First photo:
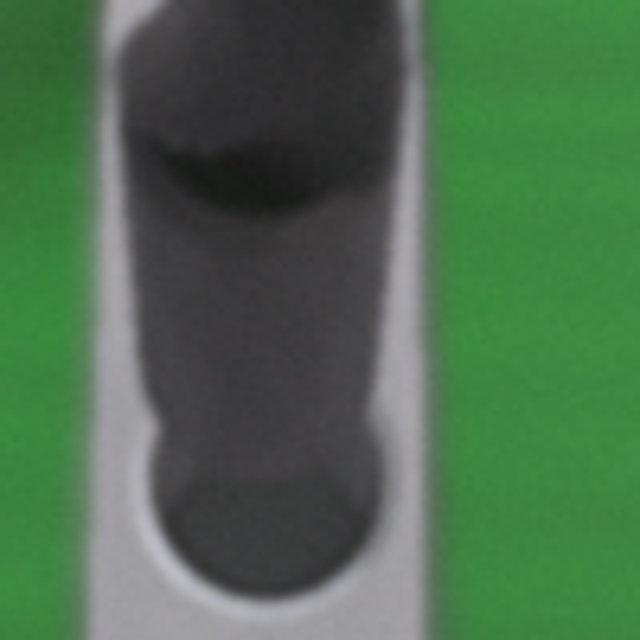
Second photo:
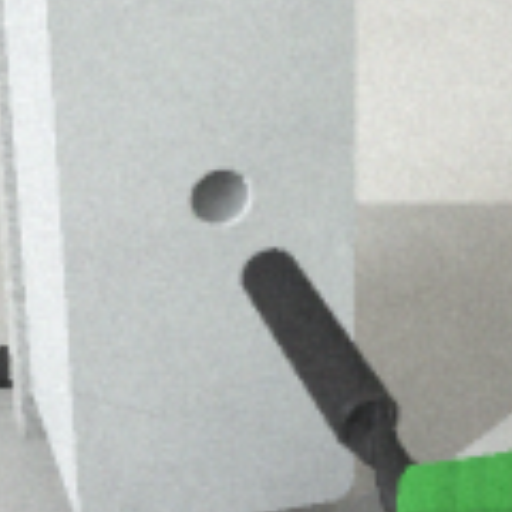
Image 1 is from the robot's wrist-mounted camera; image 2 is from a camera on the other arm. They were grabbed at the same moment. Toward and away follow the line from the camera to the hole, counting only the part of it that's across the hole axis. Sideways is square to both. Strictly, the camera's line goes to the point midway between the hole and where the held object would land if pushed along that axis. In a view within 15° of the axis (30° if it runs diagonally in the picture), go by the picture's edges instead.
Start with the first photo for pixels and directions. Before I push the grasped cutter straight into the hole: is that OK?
Yes. It's lined up and straight, so push it straight in.
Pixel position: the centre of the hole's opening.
(266,474)
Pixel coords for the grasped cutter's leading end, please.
(258,358)
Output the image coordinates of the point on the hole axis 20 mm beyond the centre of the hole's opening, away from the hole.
(269,360)
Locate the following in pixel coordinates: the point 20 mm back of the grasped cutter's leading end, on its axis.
(259,222)
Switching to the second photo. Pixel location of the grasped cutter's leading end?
(267,271)
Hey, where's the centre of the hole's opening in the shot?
(220,198)
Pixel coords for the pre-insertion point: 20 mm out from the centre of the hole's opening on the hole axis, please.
(266,267)
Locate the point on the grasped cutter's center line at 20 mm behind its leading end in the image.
(322,354)
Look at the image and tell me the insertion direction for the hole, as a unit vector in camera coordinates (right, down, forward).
[-0.19, -0.36, 0.91]
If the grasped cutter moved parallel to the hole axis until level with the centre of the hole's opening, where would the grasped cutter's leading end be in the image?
(221,201)
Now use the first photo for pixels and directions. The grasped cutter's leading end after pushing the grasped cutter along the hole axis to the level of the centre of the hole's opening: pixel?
(256,475)
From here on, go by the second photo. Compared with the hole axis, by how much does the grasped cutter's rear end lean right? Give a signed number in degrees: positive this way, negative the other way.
0
